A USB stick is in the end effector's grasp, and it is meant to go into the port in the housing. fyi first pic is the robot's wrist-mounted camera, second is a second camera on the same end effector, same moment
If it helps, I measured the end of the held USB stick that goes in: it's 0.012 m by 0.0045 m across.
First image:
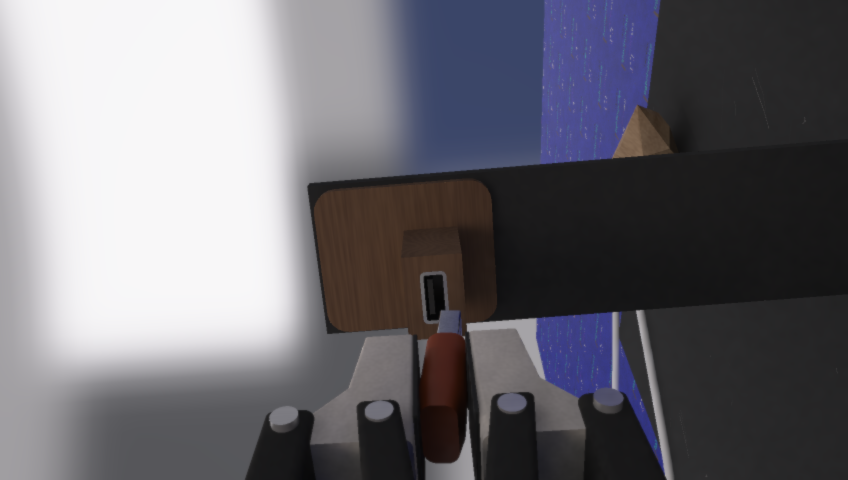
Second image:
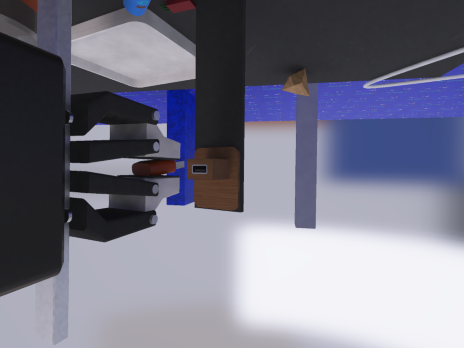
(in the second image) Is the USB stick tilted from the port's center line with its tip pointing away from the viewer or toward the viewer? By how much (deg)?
away, 7°
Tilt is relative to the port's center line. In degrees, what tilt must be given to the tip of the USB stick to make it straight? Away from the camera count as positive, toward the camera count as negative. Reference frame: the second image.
-7°
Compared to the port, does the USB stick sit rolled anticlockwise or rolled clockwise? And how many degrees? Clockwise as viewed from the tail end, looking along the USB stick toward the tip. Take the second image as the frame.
clockwise, 1°
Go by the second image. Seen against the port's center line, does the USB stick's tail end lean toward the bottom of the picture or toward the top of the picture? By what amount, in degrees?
down, 6°
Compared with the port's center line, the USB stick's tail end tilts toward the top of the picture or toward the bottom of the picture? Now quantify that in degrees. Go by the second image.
down, 6°
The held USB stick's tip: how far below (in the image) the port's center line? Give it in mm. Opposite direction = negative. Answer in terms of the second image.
-3.5
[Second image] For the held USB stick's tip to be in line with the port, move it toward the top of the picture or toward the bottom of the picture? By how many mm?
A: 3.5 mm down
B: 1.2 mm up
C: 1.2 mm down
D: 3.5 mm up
A
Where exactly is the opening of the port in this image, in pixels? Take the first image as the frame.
(434, 297)
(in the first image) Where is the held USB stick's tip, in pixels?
(452, 333)
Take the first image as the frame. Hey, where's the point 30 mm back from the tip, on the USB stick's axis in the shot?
(441, 421)
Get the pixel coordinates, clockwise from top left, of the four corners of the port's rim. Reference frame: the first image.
(423, 275), (442, 274), (446, 319), (427, 320)
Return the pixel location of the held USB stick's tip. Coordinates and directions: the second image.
(176, 163)
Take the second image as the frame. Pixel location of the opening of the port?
(199, 169)
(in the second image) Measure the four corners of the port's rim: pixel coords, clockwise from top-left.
(192, 165), (206, 165), (206, 172), (192, 172)
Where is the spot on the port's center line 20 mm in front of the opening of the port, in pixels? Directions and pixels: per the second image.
(181, 169)
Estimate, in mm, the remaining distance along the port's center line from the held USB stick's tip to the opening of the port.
23.9 mm
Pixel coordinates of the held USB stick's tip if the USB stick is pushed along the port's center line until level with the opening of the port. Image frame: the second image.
(198, 164)
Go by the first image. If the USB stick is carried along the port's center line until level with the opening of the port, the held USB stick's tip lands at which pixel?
(448, 294)
